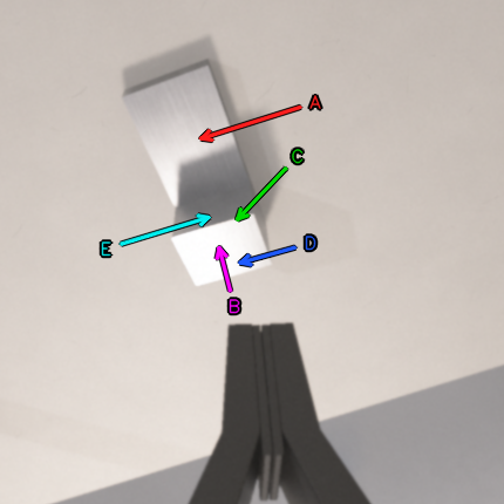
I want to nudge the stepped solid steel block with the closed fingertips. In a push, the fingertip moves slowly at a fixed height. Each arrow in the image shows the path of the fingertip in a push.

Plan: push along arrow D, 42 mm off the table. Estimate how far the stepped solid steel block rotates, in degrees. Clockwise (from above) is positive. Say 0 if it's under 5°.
22

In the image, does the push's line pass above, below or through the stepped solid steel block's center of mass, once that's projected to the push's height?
Below it

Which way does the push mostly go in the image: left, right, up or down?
left
